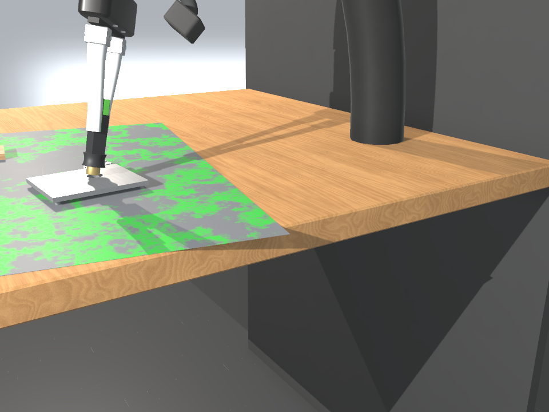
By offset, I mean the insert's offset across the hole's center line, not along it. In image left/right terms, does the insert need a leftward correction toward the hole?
No
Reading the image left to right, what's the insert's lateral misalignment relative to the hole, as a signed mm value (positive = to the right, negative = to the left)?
-2 mm
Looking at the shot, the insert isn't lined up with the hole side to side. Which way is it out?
Left
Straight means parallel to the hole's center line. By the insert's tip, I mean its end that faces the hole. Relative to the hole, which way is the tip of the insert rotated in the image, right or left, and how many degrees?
Left, 11 degrees
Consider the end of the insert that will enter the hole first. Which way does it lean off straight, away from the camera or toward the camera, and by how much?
Toward the camera, 10°
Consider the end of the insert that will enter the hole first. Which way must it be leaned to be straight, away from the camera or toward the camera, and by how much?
Away from the camera, 10°
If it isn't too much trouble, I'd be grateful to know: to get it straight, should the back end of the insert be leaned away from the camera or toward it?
Toward
